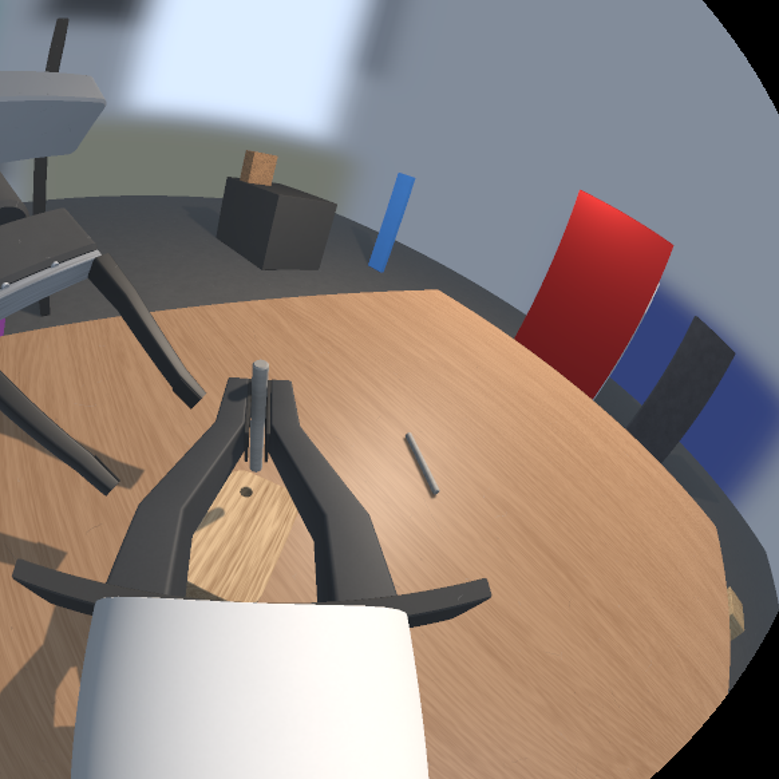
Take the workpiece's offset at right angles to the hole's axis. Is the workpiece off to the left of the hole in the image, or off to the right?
It's off to the right.

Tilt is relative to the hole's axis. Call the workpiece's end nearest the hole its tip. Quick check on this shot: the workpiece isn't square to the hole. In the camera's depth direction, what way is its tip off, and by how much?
Away from the camera, 4°

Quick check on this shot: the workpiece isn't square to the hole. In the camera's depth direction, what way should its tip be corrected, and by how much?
Toward the camera, 4°

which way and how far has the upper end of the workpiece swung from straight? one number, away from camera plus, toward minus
-4°

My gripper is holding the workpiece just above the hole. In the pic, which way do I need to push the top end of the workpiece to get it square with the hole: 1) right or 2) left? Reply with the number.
1

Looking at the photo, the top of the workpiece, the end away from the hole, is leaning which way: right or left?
left

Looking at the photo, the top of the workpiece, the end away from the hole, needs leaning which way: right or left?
right
